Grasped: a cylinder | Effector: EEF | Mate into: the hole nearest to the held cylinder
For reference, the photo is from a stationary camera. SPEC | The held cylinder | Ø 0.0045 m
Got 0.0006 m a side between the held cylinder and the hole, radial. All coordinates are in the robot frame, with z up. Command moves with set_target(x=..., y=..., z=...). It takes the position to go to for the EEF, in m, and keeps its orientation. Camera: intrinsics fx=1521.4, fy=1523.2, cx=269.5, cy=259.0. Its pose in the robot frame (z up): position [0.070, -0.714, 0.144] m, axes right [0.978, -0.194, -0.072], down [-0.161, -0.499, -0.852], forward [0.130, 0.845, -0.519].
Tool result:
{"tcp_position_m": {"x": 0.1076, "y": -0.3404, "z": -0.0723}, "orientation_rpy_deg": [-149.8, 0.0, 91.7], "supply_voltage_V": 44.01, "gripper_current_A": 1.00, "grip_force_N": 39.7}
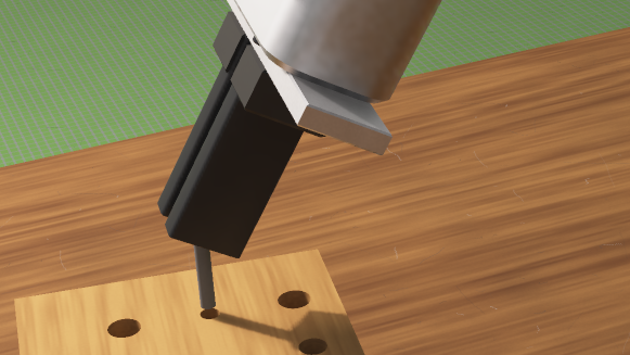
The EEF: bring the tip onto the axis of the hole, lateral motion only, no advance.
set_target(x=0.1078, y=-0.3405, z=-0.0723)

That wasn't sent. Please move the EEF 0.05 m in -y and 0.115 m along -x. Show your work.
Now at {"x": 0.1076, "y": -0.3404, "z": -0.0723}
Move by {"x": -0.1150, "y": -0.0500, "z": 0.0000}
x: 0.1076 - 0.1150 = -0.0074
y: -0.3404 - 0.0500 = -0.3904
z: -0.0723 + 0.0000 = -0.0723
Final answer: set_target(x=-0.0074, y=-0.3904, z=-0.0723)
